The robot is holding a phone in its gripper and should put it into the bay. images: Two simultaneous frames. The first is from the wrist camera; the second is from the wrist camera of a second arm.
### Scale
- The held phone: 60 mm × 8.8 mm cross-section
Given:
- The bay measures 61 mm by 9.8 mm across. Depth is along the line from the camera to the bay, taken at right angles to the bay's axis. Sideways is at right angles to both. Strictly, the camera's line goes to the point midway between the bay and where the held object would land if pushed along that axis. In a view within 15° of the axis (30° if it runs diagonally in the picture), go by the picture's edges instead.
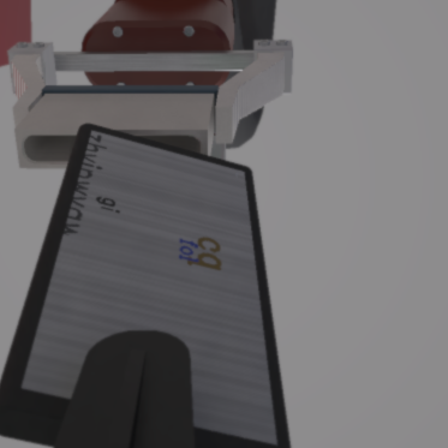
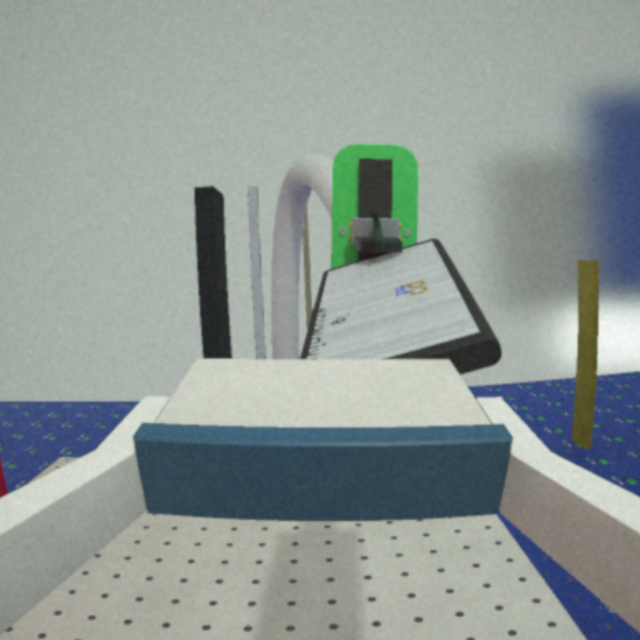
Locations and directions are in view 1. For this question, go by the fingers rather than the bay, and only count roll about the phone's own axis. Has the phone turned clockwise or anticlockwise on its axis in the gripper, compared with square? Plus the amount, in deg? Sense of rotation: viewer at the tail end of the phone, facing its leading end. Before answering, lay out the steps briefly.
Across its leading end, its midline runs from (79, 131) to (249, 177)
Square in the fingers, that would run from (78, 157) to (254, 153)
So it's rolled about 19° clockwise
=> 19° clockwise
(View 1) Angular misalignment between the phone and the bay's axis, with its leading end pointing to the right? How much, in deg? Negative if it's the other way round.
-7
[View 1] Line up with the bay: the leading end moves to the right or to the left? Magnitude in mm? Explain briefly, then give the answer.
Leading end at (165, 155), bay at (110, 149)
Gap along the axis ≈ 3.5 mm
Pushed straight in, it lands at (167, 151)
Its miss has a component of 52.8 px to the right
Scale that way ≈ 2.97 px/mm
Offset = 52.8 / 2.97 = 17.8 mm
=> 17.8 mm left
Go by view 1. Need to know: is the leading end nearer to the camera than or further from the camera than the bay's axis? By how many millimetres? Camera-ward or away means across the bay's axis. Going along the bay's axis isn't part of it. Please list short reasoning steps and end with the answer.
Leading end at (165, 155), bay at (110, 149)
Gap along the axis ≈ 3.5 mm
Pushed straight in, it lands at (167, 151)
Its miss has a component of 19.4 px nearer to the camera
Scale that way ≈ 2.7 px/mm
Offset = 19.4 / 2.7 = 7.2 mm
=> 7.2 mm nearer
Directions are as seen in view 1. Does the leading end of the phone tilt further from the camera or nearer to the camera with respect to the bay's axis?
Nearer
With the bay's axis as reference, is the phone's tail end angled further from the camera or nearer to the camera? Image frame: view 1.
Further
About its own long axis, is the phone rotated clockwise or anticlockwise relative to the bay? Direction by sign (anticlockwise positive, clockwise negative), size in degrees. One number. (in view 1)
-19
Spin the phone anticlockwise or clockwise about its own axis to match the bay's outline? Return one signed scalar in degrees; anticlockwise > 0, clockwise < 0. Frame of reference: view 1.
+19
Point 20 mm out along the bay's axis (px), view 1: (98, 173)
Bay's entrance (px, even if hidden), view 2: (323, 385)
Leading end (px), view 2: (394, 379)
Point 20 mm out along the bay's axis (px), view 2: (323, 359)
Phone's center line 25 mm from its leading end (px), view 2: (390, 340)
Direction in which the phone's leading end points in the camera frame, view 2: [-0.08, 0.39, -0.92]
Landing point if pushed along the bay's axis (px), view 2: (396, 384)
